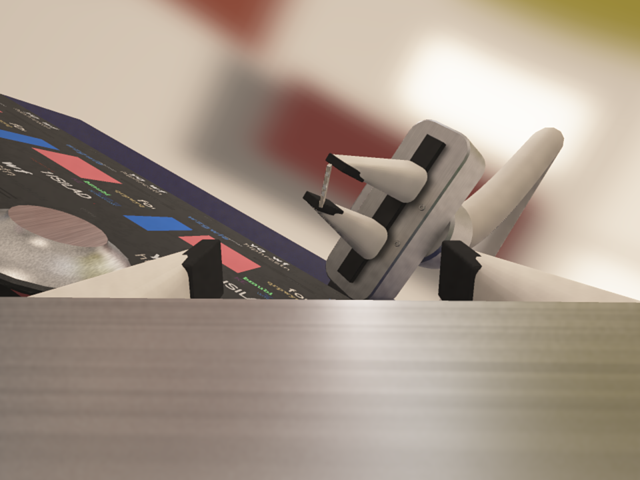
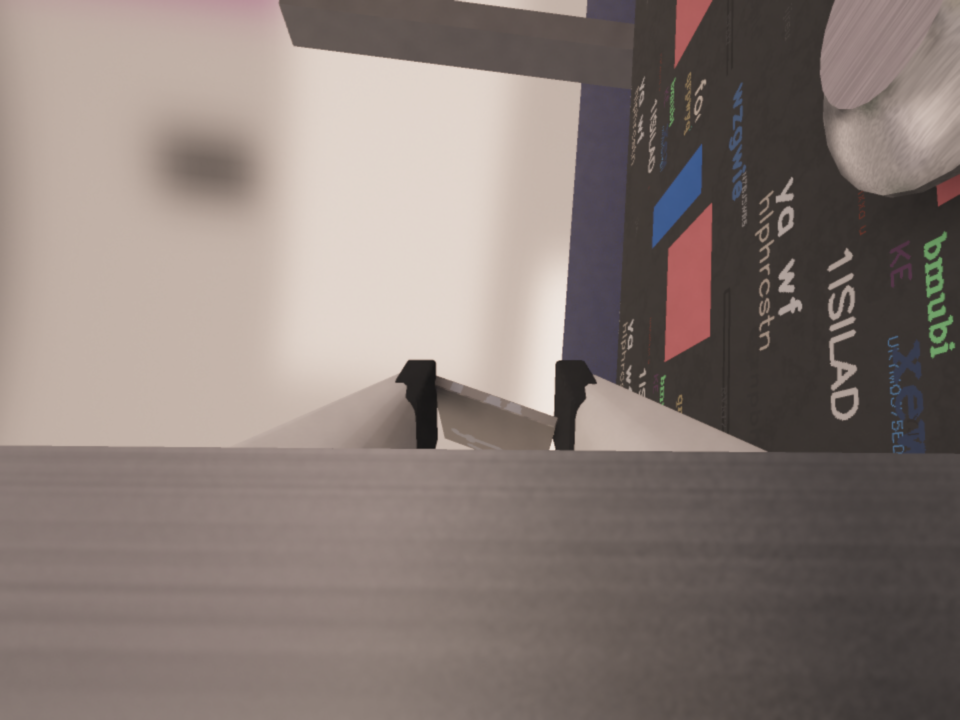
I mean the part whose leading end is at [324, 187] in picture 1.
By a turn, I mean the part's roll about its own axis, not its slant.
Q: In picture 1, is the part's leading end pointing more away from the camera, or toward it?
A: Toward

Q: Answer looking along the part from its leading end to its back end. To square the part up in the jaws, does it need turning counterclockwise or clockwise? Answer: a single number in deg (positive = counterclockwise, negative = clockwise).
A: -20.2

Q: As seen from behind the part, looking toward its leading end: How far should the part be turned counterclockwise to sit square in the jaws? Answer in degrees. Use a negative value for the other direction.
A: 20.2
